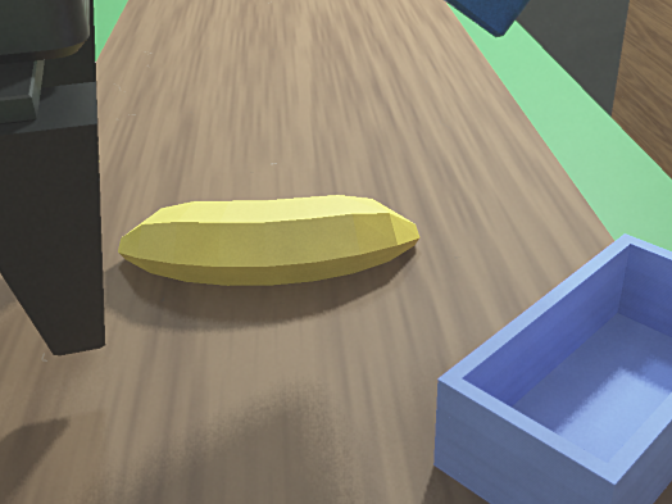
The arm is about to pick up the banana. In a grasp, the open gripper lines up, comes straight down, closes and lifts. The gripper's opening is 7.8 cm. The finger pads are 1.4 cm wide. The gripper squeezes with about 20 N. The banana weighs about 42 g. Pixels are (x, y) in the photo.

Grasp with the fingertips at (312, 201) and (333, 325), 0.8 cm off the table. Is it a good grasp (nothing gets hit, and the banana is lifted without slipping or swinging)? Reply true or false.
true
